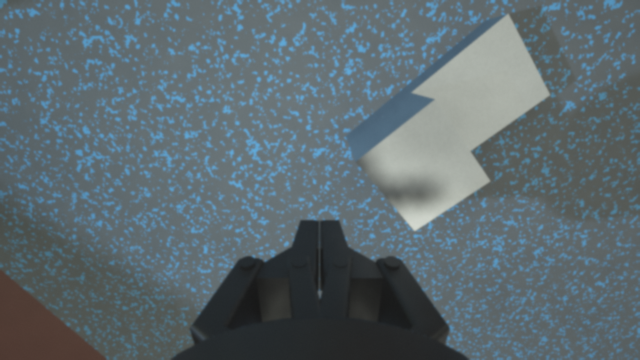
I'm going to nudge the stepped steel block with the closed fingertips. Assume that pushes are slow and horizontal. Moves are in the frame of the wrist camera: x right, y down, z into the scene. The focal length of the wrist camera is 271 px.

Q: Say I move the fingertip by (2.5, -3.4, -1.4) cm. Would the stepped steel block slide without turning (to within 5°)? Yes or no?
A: No

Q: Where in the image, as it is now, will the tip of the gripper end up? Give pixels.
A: (391, 150)

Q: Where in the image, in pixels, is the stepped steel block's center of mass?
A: (428, 134)

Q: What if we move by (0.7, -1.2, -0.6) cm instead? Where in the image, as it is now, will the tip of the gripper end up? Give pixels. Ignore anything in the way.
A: (337, 212)

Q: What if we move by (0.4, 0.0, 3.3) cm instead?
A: (327, 226)
